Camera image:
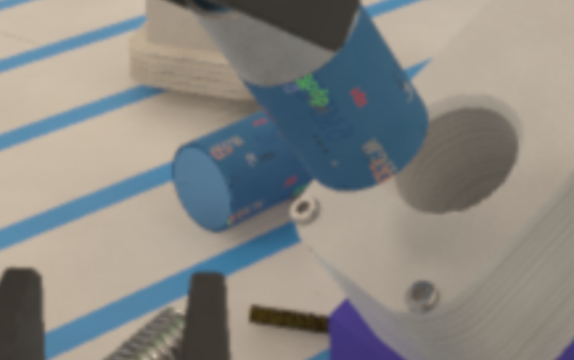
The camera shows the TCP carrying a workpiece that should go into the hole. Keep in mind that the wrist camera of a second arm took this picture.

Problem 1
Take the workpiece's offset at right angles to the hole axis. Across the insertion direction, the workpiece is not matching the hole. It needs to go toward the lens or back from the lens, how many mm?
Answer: Back from the lens, 6 mm.
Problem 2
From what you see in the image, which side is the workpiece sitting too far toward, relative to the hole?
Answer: The left
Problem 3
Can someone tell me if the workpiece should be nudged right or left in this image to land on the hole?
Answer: It should be nudged right.
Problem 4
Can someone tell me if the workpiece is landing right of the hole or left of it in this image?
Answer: It's landing left of it.
